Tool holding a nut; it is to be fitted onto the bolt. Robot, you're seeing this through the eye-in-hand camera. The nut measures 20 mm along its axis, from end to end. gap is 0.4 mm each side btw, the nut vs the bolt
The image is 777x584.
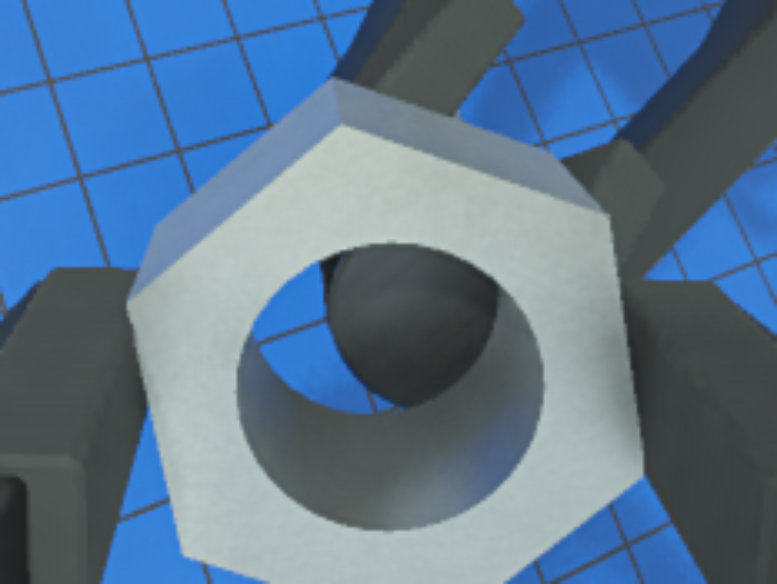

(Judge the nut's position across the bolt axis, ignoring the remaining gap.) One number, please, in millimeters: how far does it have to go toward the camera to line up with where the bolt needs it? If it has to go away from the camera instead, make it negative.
-5 mm
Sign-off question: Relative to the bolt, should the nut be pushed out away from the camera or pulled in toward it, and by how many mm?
Out away from the camera, 5 mm
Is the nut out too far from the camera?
No
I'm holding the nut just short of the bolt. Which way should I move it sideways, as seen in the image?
Right.
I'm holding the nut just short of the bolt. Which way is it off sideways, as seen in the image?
Left.
